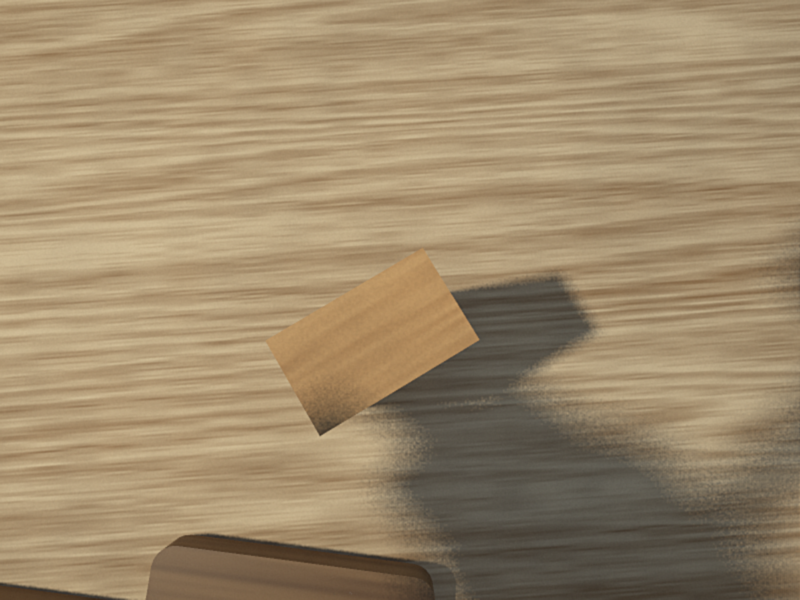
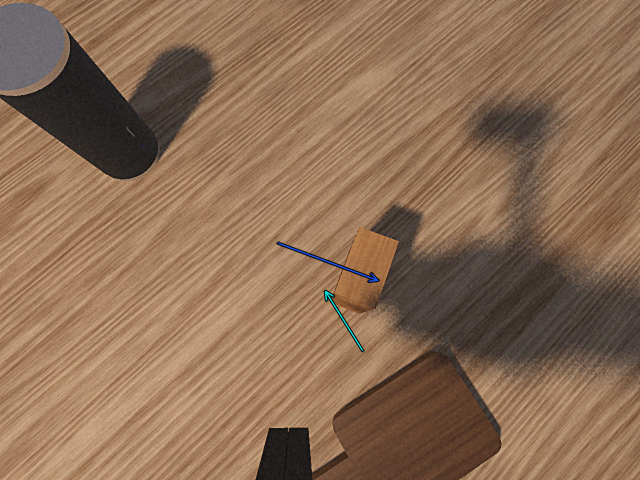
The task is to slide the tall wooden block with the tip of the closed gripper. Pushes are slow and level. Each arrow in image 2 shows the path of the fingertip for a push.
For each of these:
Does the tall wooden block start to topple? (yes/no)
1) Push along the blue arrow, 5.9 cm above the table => yes
